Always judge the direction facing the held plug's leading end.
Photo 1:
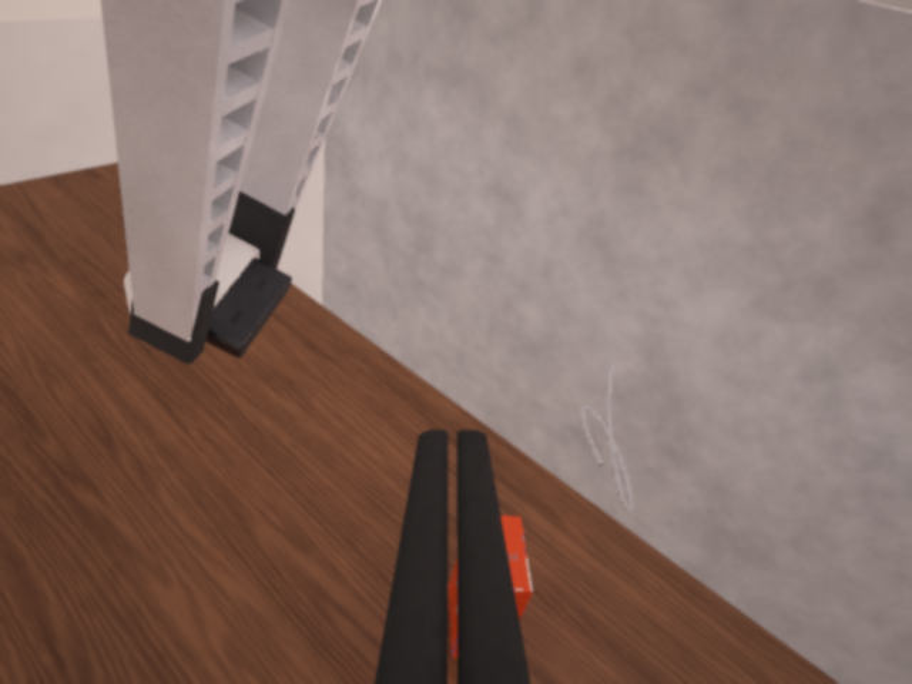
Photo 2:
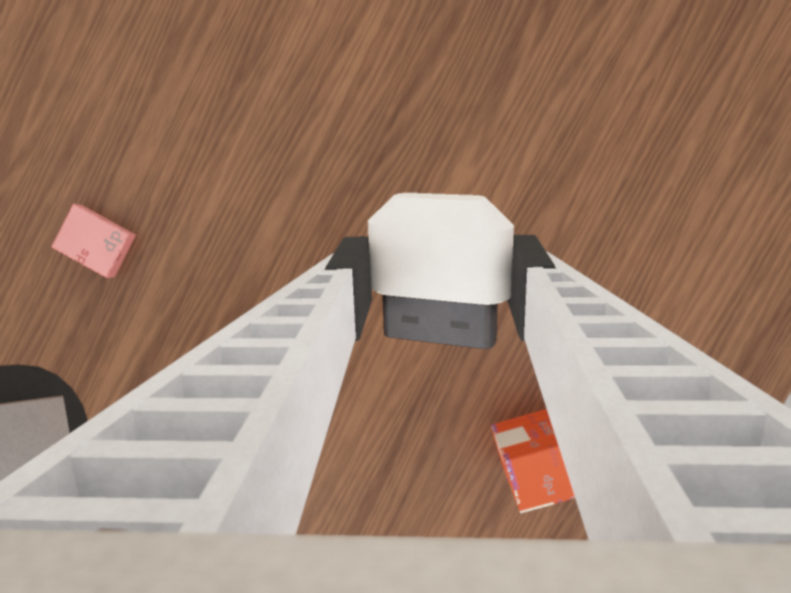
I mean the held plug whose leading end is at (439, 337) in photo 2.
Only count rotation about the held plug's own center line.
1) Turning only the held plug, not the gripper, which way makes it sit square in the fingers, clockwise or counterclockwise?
Clockwise

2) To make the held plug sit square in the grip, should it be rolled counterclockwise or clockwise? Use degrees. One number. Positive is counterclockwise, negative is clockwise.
-17.0
